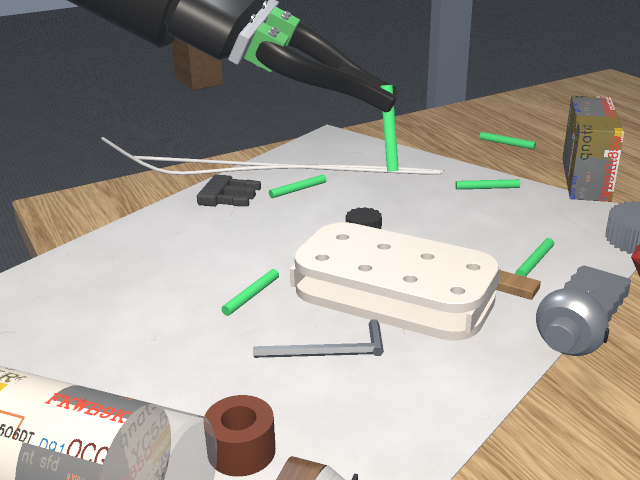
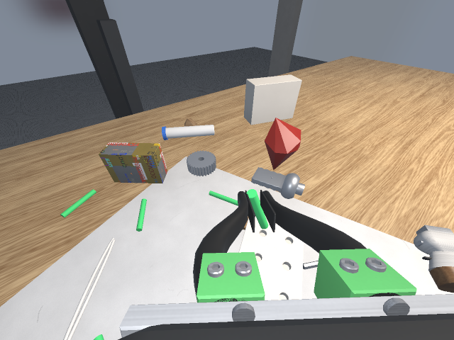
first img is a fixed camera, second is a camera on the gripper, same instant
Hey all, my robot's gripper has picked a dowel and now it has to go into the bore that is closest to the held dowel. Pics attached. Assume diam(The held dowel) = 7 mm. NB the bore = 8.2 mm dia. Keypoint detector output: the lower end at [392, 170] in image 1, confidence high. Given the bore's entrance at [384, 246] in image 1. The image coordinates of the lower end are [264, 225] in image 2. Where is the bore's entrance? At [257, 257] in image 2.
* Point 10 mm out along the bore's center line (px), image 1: [384, 232]
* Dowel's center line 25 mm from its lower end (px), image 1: [389, 128]
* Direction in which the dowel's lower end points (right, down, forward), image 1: [0.09, 0.98, 0.17]
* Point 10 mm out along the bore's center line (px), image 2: [259, 252]
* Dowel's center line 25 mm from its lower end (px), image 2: [258, 211]
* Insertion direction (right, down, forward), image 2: [0.00, 0.72, 0.69]
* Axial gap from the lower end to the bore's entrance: 51.8 mm
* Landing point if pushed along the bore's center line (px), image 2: [257, 253]
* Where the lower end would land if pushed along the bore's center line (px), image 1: [390, 246]

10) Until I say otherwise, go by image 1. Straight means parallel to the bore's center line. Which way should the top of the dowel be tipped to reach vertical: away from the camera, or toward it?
toward

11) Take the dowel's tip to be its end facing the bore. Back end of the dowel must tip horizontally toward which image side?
Right
